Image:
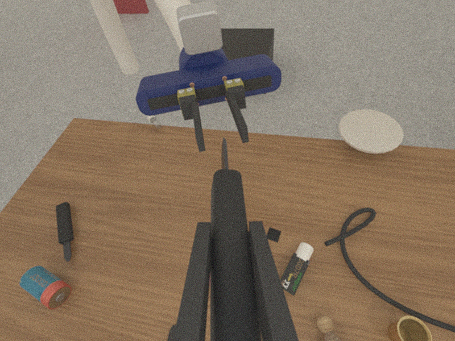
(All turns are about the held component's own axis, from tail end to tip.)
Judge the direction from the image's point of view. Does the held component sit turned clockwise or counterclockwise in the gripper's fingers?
clockwise
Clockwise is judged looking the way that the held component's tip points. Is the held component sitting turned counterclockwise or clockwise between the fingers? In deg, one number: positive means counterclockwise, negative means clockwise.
-8
